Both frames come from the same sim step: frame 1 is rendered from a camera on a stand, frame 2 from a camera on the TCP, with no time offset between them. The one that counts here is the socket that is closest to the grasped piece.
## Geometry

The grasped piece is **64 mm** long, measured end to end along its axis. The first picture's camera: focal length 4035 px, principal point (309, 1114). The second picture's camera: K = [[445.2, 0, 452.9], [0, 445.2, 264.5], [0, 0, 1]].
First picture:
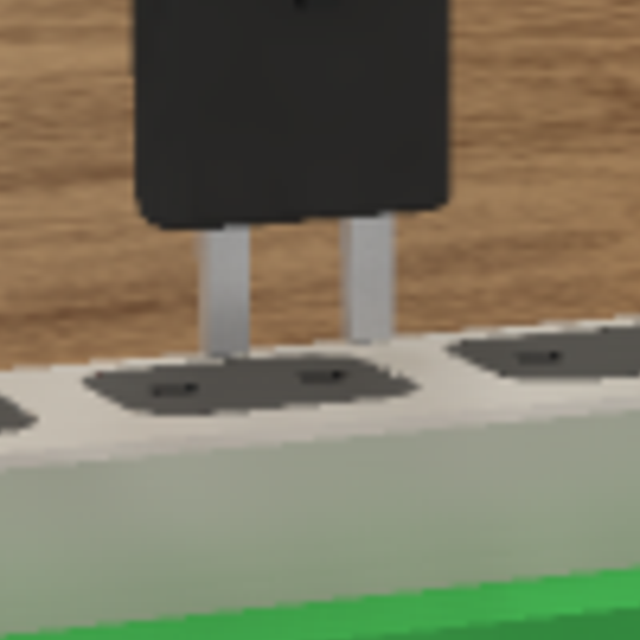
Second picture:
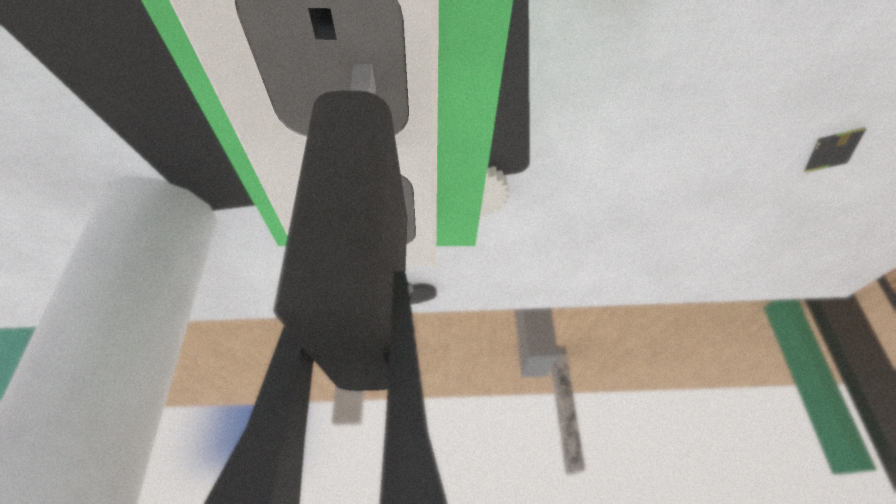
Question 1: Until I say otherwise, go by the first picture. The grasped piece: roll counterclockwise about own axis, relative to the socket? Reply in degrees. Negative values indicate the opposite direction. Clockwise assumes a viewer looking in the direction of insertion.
2

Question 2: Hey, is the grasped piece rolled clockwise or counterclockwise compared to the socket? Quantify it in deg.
counterclockwise, 2°

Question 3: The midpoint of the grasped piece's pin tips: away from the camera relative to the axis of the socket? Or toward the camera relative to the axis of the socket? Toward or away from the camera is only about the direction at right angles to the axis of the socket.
away

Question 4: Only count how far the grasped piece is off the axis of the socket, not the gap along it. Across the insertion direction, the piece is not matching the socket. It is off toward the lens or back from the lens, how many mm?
Back from the lens, 11.4 mm.
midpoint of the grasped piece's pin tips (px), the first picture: (296, 348)
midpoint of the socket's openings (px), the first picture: (249, 383)
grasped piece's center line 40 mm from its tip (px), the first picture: (293, 58)
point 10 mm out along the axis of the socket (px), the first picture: (248, 311)
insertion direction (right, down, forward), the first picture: [0.01, 0.93, 0.37]
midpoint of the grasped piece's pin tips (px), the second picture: (373, 113)
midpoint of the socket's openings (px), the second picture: (332, 70)
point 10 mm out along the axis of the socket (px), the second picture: (327, 98)
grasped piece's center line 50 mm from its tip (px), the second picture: (356, 289)
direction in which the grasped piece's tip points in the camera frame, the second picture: [-0.03, -0.86, 0.51]
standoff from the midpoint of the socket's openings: 0.0026 m
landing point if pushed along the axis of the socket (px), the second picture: (373, 106)
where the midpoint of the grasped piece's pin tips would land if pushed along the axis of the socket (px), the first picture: (296, 366)

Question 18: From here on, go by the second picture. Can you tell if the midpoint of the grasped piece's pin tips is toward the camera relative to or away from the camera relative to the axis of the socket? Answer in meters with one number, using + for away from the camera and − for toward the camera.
0.0079

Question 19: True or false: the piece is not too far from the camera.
False
